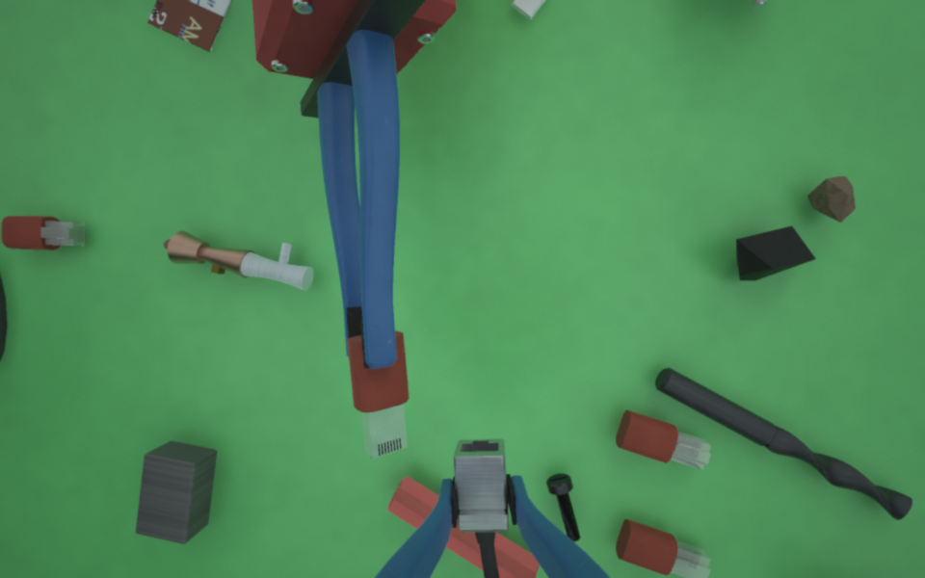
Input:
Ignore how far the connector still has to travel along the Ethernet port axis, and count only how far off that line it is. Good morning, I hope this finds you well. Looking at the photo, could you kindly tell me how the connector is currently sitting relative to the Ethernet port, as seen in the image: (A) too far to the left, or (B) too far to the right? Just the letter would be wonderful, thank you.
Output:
A

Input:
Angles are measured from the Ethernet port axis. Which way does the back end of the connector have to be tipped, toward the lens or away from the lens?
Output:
Away from the lens

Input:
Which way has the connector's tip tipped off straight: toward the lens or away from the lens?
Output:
Away from the lens, by 5°.

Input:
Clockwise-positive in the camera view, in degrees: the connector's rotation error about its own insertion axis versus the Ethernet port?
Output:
-37°
